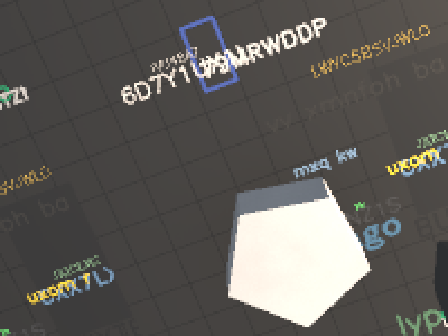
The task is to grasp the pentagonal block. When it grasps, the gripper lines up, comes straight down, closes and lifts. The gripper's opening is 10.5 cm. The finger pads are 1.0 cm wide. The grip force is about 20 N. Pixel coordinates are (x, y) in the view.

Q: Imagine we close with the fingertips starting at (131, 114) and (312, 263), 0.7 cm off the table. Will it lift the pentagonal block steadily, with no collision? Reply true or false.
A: false
